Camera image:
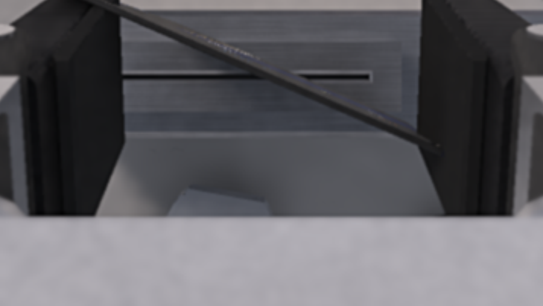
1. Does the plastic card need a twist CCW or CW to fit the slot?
It needs a 23° twist CCW.
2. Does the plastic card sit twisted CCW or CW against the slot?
It sits twisted 23° CW.
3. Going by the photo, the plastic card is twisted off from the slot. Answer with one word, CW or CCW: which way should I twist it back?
CCW
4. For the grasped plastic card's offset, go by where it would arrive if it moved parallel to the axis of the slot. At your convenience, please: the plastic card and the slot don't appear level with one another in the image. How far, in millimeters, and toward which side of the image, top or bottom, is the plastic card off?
Toward the top, 0.9 mm
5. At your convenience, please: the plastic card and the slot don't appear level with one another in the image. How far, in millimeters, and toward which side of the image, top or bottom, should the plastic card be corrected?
Toward the bottom, 0.9 mm
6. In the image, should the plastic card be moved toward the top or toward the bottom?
Bottom
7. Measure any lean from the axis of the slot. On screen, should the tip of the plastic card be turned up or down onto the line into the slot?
up
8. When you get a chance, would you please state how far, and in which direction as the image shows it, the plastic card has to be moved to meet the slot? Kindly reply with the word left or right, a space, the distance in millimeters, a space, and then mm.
left 9.4 mm
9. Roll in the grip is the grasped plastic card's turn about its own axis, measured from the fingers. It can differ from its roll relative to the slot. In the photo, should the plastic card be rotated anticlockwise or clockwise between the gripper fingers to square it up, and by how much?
It should be rotated 23° anticlockwise between the fingers.
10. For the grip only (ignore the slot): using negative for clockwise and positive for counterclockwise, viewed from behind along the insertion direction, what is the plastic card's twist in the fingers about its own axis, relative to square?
-23°
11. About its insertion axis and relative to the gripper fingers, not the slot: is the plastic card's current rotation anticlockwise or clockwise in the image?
clockwise
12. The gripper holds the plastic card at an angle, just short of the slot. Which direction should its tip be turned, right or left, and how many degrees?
Left, 5 degrees
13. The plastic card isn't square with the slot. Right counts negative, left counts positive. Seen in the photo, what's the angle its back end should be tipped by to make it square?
-5°
